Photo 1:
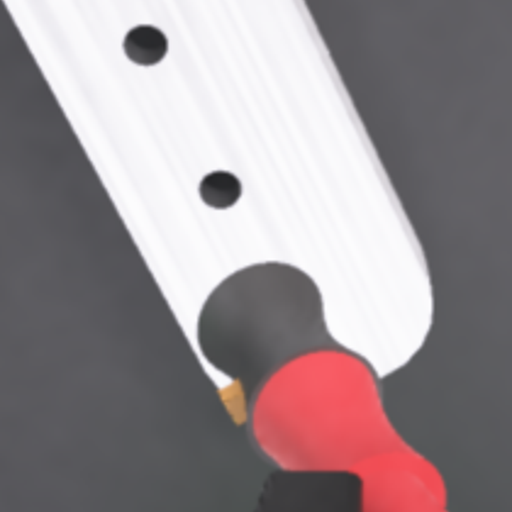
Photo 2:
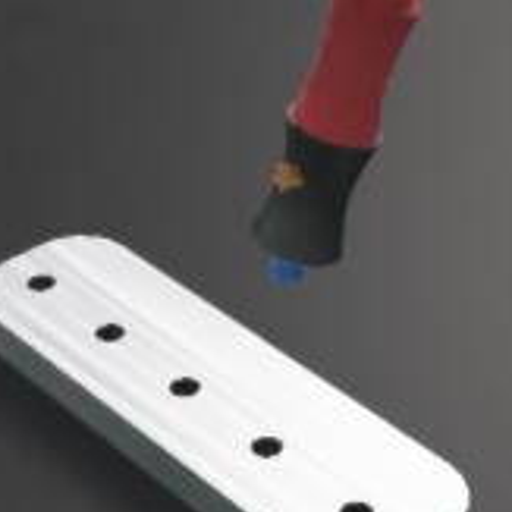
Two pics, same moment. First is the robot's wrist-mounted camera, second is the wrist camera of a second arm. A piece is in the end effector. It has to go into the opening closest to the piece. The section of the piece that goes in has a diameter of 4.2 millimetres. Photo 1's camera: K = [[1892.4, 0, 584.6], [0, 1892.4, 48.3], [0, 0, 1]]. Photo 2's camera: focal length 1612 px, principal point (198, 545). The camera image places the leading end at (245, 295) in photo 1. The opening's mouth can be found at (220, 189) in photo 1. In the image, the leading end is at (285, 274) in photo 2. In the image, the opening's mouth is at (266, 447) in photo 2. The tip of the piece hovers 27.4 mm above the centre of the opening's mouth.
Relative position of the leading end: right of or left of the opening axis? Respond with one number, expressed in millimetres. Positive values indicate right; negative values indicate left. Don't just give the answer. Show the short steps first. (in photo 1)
Leading end at (245, 295), opening at (220, 189)
Gap along the axis ≈ 27.4 mm
Pushed straight in, it lands at (251, 177)
Its miss has a component of 30.5 px right
Scale that way ≈ 9.28 px/mm
Offset = 30.5 / 9.28 = 3.3 mm
So: 3.3
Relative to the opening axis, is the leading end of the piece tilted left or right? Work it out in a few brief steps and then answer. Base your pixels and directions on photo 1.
Leading end at (245, 295)
30 mm back along its center line: (347, 460)
If it were straight, that would be at (236, 469)
The difference has a component of 110.3 px right
At about 12.3 px/mm, that's 110.3 / 12.3 = 9.0 mm
Its rear end leans asin(9.0 / 30) = 17° that way, so its leading end points left
So: Left
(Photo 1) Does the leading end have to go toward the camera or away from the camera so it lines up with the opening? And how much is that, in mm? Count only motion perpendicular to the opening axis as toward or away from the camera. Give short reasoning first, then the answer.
Photo 1: leading end at (245, 295), opening at (220, 189)
Photo 2: leading end at (285, 274), opening at (266, 447)
Let g be the gap along the axis, d the offset away from photo 1's camera, and s the offset to the right in photo 1
s ≈ 3.3 mm
In photo 1 it looks 9.9 mm out along the axis: 0.42 g + 0.91 d - 0.02 s = 9.9
In photo 2 it looks 22.4 mm out along the axis: 0.76 g - 0.63 d + 0.13 s = 22.4
Solving: g = 27.5 mm, d = -1.7 mm
So: Away, 1.7 mm
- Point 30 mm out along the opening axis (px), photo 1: (208, 322)
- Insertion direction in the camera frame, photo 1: [-0.14, -0.35, 0.93]
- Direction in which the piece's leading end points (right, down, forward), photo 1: [-0.43, -0.34, 0.83]
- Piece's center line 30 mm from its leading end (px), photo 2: (356, 61)
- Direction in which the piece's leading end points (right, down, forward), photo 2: [-0.25, 0.75, 0.62]
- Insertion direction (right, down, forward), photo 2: [0.05, 0.72, 0.69]
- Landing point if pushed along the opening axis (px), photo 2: (286, 436)
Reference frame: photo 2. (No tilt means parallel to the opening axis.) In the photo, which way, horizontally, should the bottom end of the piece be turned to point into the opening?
Right
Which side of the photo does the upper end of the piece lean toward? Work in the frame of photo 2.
The right.
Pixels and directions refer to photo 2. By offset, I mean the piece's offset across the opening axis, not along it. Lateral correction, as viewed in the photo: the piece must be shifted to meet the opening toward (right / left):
Left
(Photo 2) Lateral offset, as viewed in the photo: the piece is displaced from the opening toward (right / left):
Right
